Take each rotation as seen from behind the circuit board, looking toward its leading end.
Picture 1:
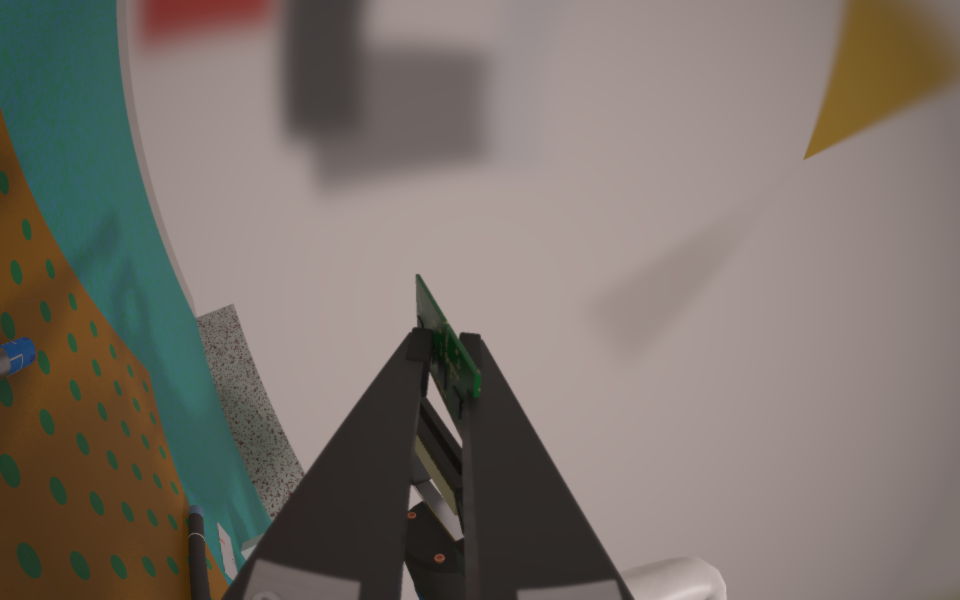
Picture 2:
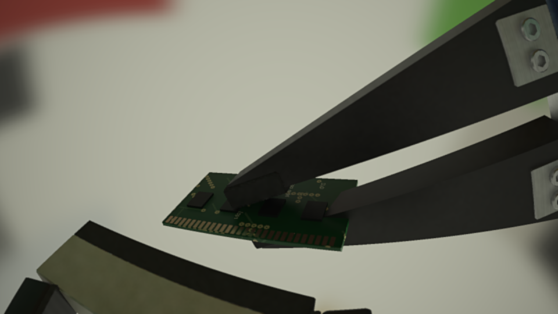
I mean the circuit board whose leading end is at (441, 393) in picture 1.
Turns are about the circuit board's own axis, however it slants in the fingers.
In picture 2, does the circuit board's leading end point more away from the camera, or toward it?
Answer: Toward
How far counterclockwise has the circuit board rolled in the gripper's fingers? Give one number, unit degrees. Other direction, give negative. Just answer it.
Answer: 20
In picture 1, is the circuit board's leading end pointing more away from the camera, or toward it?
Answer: Away
